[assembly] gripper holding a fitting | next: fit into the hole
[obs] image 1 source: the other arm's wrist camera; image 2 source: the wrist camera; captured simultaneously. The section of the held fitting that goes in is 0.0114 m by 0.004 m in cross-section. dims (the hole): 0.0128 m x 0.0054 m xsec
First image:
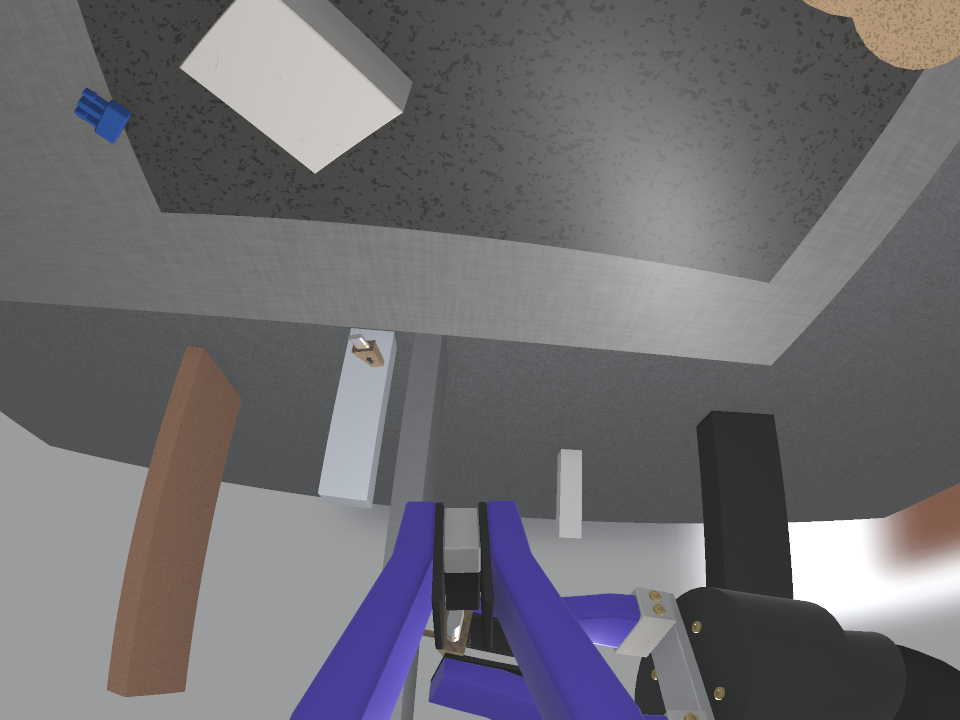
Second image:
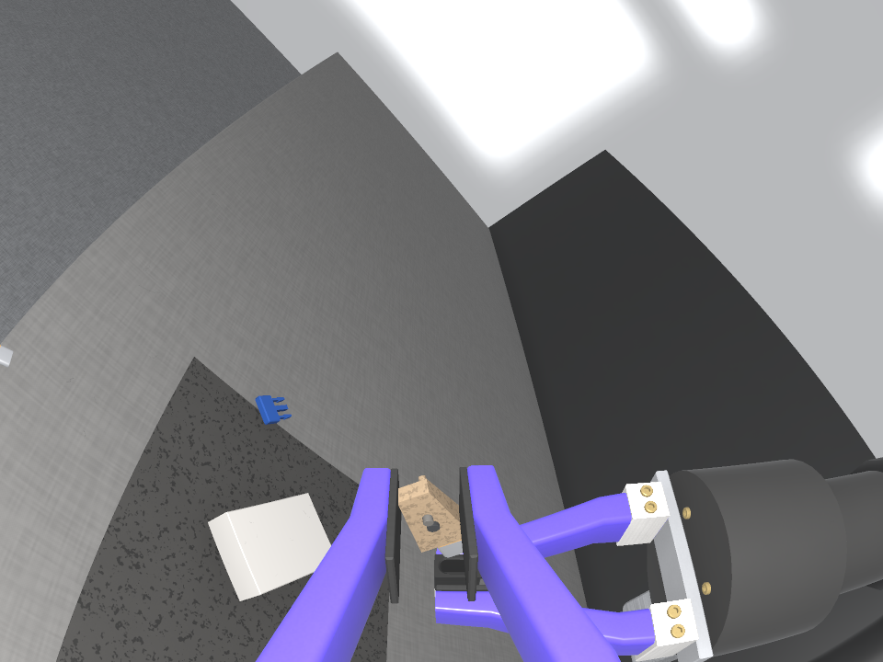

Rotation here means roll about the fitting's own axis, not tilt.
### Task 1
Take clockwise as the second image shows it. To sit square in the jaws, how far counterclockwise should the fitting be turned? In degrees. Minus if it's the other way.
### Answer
-7
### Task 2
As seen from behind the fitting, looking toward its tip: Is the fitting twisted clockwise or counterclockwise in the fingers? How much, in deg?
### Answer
7° counterclockwise
